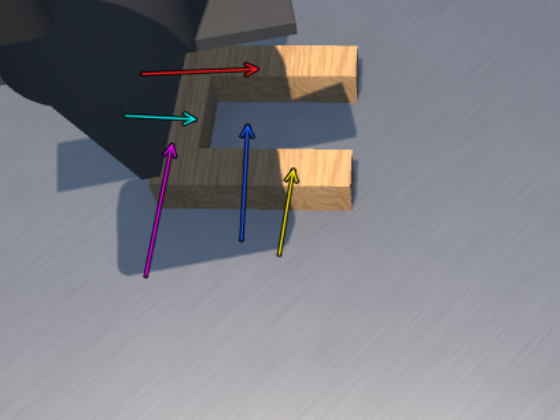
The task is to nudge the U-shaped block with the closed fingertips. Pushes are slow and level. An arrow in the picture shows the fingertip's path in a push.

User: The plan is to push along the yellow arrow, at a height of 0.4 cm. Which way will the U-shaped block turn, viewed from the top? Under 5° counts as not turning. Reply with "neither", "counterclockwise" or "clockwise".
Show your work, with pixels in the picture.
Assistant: The push goes from (279, 254) to (293, 170).
In the picture, it goes mostly up.
The center of mass is at (247, 124). Projected to the push's height, it's at (249, 131).
The push's line passes right of the center of mass.
Pushing up, right of the center of mass, turns it counterclockwise.
Answer: counterclockwise
